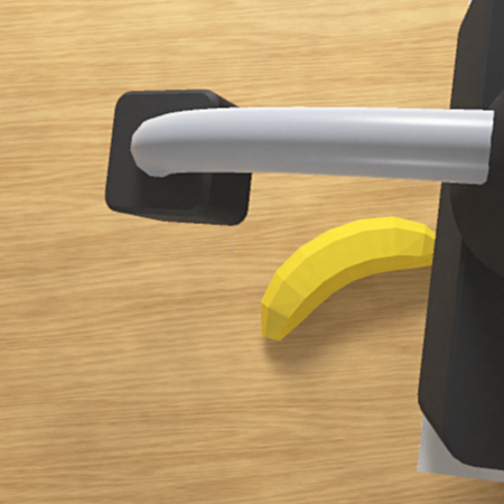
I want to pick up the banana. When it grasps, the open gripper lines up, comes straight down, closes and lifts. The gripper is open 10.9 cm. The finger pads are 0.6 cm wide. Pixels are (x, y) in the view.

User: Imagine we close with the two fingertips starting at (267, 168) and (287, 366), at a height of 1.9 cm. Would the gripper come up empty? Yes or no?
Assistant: Yes
